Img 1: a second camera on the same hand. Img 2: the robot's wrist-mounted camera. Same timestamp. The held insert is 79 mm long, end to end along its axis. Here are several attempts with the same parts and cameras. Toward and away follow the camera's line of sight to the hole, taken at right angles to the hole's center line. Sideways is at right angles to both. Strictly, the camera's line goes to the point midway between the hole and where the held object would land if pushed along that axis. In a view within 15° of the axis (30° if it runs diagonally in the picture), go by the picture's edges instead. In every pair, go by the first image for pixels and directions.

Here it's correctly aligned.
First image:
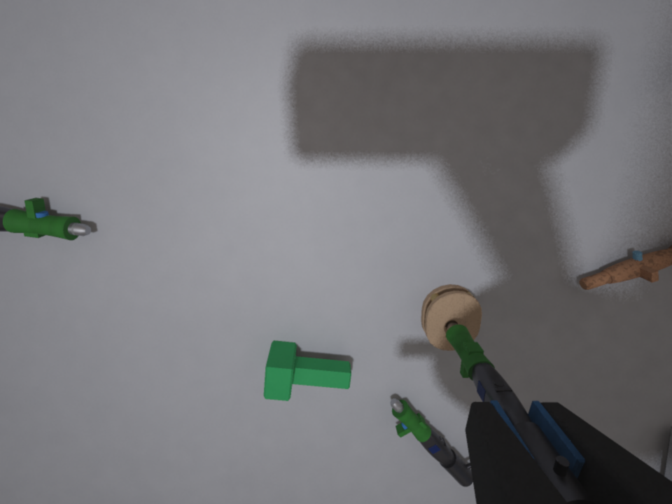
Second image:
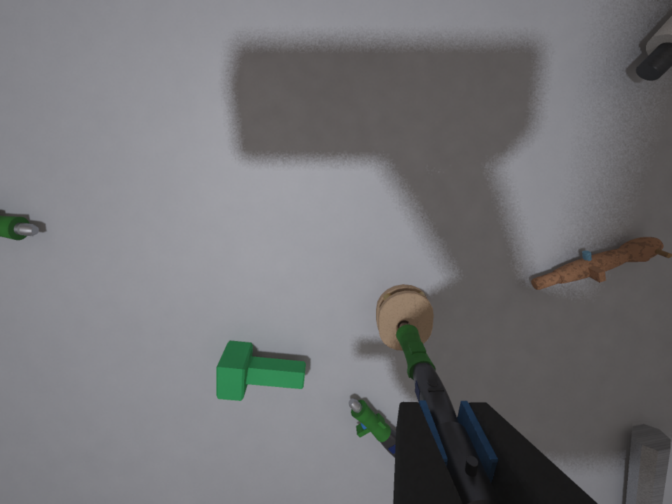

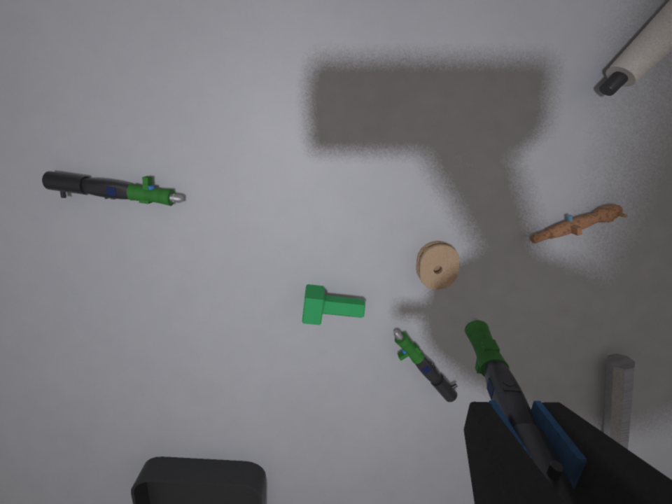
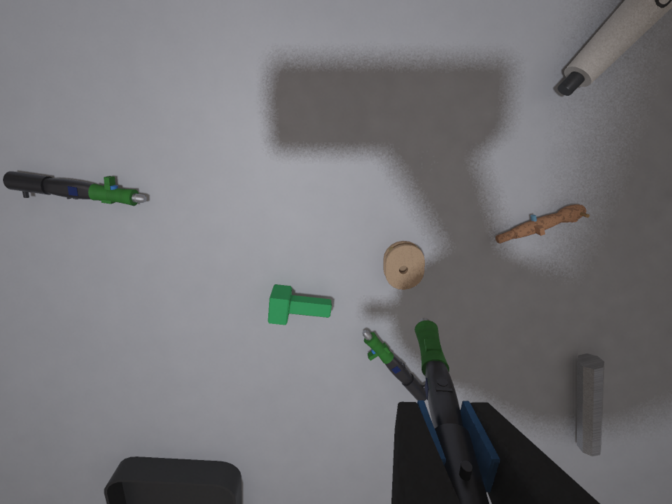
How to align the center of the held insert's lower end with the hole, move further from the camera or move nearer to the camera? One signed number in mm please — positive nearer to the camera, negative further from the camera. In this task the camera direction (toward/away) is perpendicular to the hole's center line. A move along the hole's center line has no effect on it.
-5.3
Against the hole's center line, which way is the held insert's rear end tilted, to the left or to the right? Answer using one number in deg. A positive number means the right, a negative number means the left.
-9
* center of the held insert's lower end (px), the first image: [472, 320]

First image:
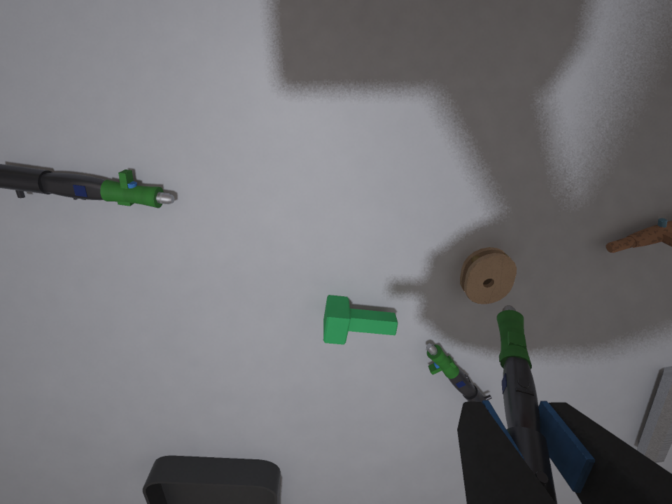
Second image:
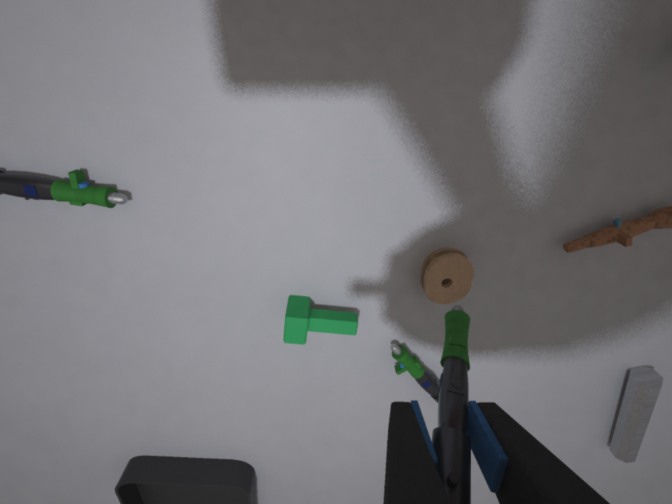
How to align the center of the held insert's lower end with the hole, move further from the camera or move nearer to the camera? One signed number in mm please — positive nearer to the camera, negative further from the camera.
-10.5
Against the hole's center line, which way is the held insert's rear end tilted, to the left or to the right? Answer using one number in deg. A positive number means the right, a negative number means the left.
-20
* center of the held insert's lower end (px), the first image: [508, 308]

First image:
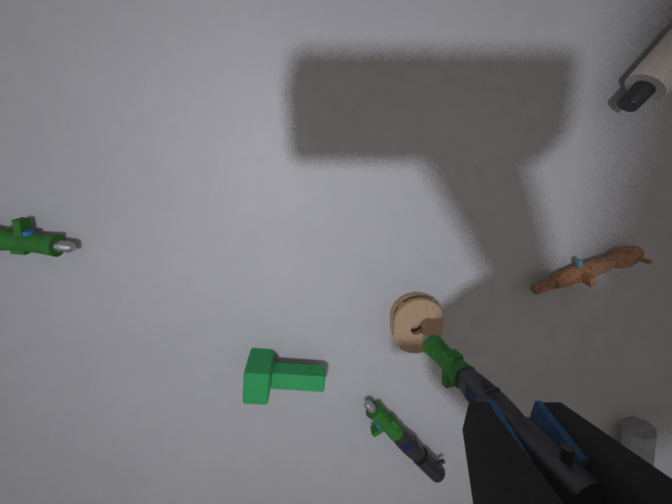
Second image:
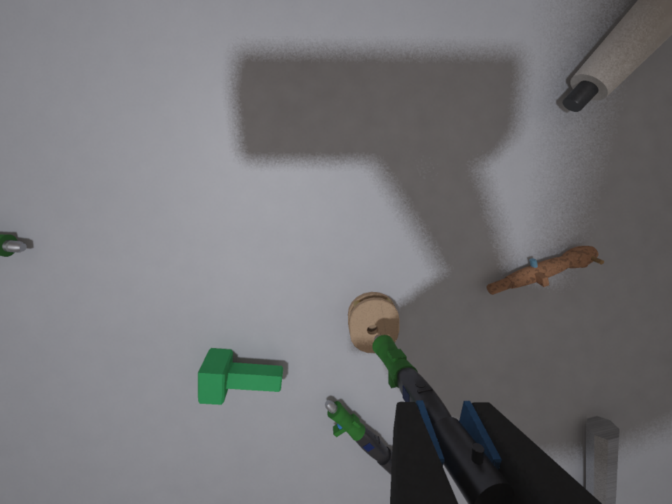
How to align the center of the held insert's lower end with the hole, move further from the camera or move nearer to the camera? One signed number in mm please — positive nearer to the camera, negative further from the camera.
-2.9
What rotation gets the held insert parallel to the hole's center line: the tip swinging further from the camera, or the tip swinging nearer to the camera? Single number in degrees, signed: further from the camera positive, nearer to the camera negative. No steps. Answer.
0
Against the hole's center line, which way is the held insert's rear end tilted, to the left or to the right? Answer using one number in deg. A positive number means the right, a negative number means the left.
+11
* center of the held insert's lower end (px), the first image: [425, 337]
